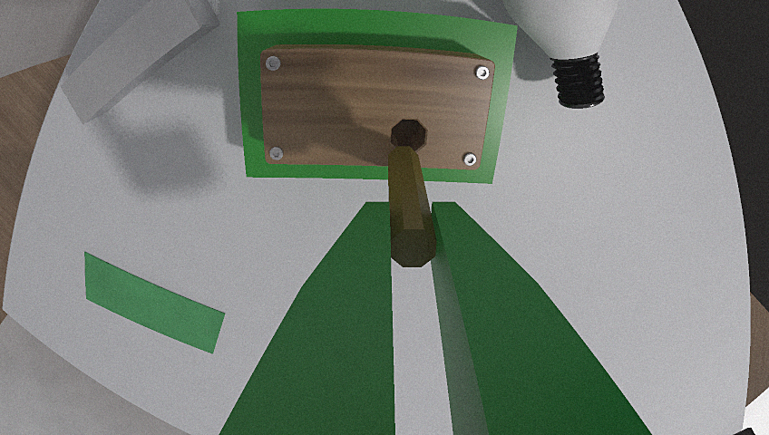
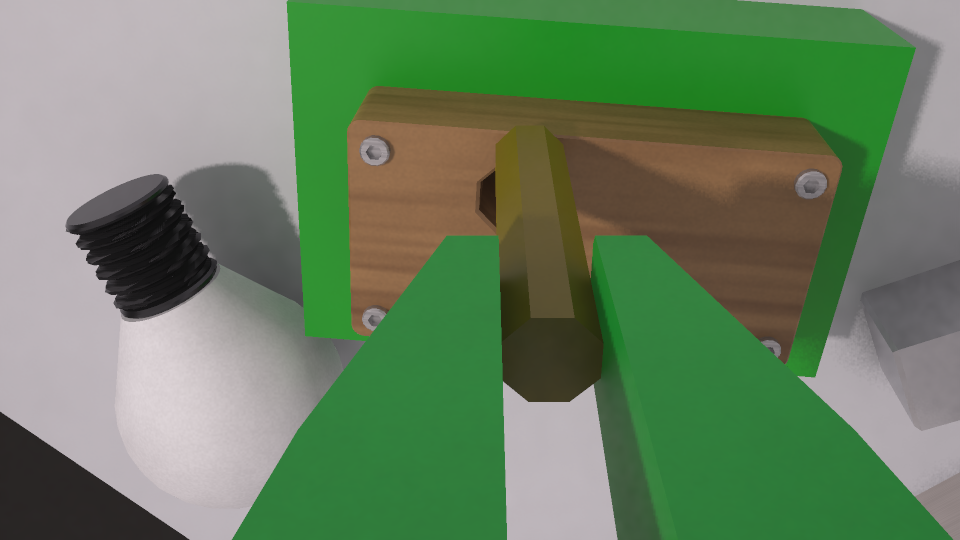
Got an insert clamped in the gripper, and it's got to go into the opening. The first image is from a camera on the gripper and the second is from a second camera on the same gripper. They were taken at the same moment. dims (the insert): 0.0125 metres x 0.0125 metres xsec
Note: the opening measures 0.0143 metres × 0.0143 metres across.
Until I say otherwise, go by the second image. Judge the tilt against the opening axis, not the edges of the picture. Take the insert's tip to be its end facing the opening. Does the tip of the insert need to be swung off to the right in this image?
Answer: Yes.
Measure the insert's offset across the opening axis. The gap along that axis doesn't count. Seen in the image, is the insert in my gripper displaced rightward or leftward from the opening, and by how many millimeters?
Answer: Rightward, 2 mm
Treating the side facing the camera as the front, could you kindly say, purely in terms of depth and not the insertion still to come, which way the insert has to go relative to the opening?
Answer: Toward the back
